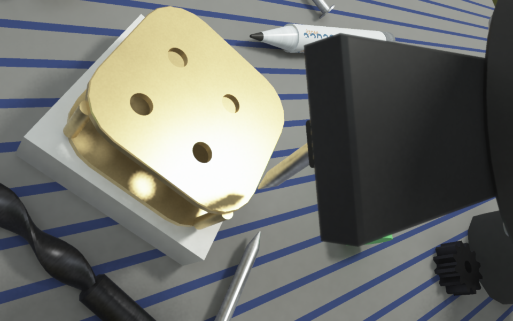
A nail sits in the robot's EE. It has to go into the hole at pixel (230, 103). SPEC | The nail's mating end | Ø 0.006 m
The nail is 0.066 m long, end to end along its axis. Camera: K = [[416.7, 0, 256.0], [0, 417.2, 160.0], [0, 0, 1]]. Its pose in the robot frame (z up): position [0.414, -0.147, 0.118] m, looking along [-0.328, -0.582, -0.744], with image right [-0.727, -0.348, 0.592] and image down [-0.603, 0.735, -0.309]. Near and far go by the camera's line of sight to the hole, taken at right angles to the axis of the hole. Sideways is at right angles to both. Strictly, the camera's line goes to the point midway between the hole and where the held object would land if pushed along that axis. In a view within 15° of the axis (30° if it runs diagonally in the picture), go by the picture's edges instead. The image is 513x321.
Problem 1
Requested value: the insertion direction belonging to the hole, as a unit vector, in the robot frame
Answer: [0.00, 0.00, -1.00]
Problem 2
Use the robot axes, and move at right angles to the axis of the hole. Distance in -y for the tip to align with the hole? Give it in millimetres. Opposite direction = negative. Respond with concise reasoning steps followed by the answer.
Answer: Move down in the image ≈ -31.7 mm, along [-0.90, 0.43, 0.00]
Move away from the camera ≈ 13.9 mm, along [-0.43, -0.90, 0.00]
y: -31.7 × 0.43 + 13.9 × -0.9 = -26.1 mm
Answer: 26.1
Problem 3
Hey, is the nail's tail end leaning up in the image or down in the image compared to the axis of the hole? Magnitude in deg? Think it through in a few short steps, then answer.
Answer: Tip at (258, 188)
20 mm back along its center line: (293, 164)
If it were straight, that would be at (296, 172)
The difference has a component of 8.0 px up in the image
At about 3.15 px/mm, that's 8.0 / 3.15 = 2.5 mm
Its tail end leans asin(2.5 / 20) = 7° that way, so its tip points down in the image
Answer: up, 7 degrees
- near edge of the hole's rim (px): (223, 106)
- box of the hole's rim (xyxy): [222, 94, 239, 113]
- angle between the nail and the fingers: 24 degrees
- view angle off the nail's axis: 42 degrees
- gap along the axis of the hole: 5.0 mm
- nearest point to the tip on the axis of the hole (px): (238, 98)
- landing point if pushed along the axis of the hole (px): (250, 192)
